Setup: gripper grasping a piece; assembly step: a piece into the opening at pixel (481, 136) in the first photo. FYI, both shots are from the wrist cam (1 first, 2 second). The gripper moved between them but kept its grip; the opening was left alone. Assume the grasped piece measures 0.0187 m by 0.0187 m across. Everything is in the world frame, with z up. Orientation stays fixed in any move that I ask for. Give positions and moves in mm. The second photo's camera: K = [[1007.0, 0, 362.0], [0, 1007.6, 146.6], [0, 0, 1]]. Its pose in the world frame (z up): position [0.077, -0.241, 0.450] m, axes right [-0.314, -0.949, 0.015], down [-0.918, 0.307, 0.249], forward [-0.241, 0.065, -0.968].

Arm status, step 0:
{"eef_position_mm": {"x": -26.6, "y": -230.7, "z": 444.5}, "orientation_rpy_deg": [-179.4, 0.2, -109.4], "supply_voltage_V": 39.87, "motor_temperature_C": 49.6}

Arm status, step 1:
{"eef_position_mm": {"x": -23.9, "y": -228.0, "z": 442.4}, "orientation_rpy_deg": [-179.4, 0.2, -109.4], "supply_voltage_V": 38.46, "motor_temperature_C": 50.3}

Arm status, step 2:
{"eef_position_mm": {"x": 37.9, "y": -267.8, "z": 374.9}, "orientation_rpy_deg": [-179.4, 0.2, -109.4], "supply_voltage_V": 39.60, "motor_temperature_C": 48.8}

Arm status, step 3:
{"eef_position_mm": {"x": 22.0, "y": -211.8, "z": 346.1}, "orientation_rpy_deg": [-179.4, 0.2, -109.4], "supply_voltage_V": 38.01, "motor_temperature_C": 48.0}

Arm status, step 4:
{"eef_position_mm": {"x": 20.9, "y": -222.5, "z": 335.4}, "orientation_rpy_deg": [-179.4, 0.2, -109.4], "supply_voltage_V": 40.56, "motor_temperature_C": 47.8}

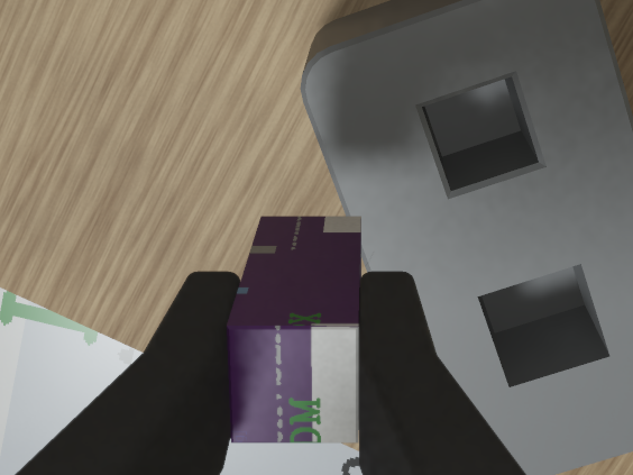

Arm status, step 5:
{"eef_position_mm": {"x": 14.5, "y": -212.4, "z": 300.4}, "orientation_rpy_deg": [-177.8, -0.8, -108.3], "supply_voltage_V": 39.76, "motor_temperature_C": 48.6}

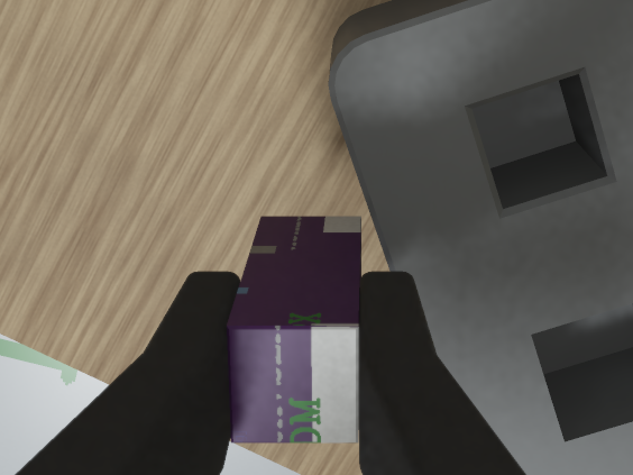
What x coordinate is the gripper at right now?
14.5
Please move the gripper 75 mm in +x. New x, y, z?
{"x": 89.5, "y": -212.4, "z": 300.4}
